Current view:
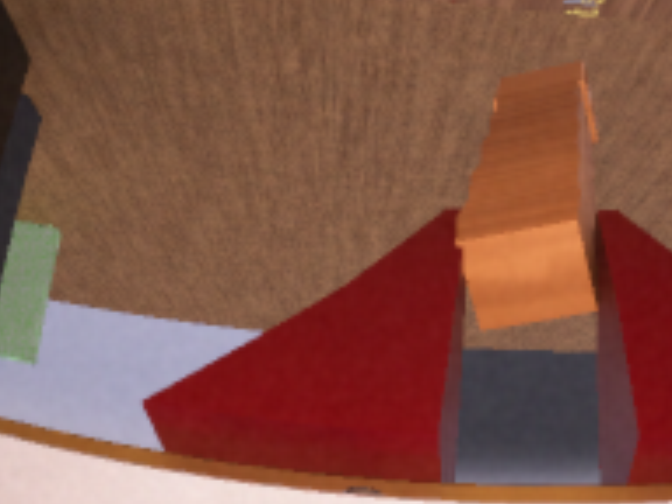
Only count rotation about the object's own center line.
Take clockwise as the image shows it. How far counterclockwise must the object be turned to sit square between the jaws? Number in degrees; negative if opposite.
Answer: -15
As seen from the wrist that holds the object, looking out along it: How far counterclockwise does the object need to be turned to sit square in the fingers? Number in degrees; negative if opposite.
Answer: -15
